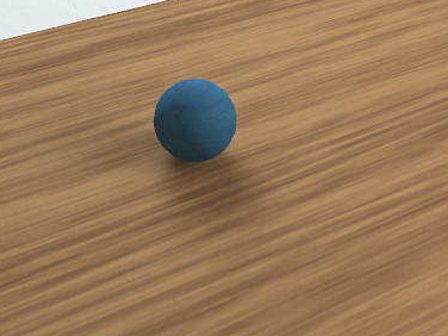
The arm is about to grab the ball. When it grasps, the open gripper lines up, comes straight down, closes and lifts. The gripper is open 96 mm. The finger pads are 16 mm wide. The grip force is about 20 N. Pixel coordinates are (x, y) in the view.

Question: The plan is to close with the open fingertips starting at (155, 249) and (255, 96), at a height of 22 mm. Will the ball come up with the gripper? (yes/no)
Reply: no
